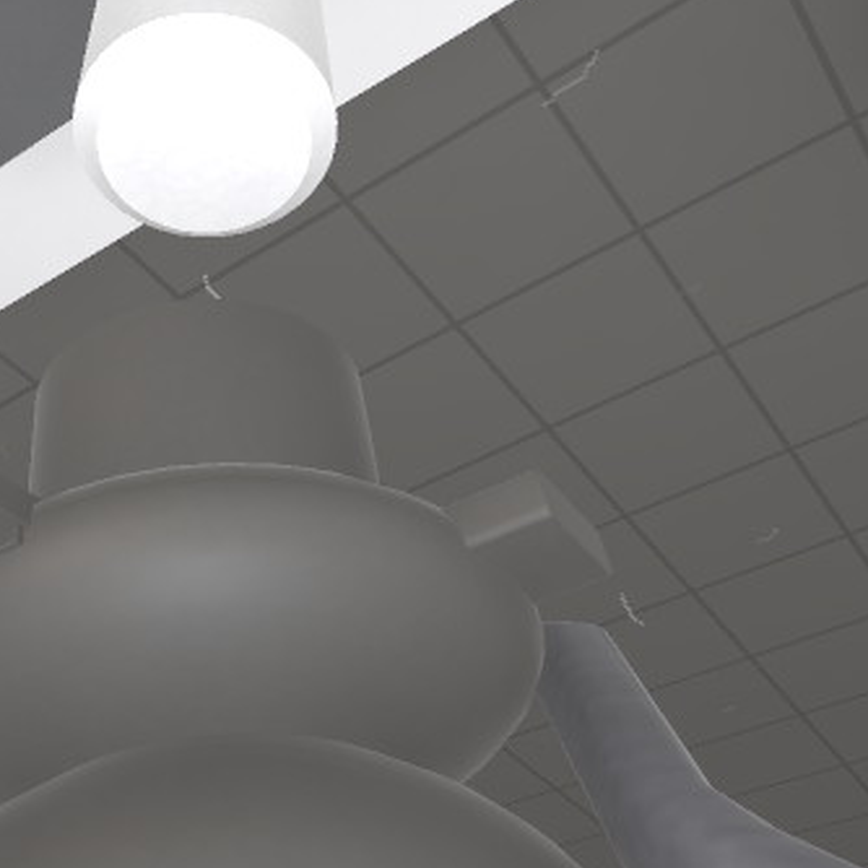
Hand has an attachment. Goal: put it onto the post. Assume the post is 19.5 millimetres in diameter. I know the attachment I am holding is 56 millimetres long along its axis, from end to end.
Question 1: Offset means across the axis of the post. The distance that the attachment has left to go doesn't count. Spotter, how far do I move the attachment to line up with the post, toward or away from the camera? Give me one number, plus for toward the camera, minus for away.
+23.1 mm

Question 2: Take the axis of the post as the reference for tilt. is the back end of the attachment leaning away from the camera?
yes

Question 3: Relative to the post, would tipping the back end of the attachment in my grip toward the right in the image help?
No
